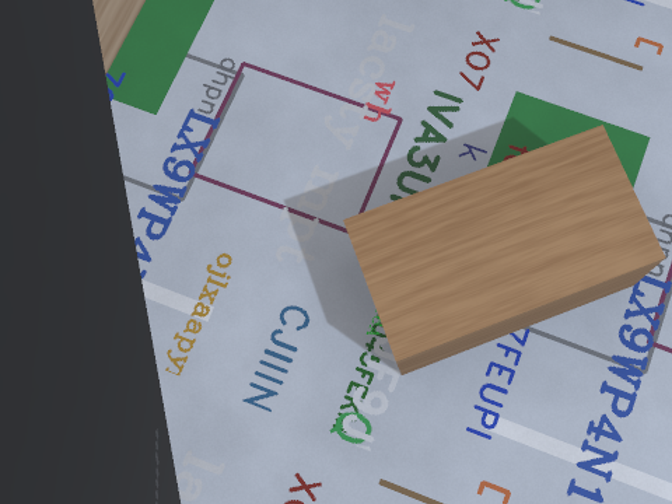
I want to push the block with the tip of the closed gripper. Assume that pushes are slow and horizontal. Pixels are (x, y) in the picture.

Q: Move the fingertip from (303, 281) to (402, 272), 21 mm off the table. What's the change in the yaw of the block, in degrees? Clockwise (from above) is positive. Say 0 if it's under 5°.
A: 0
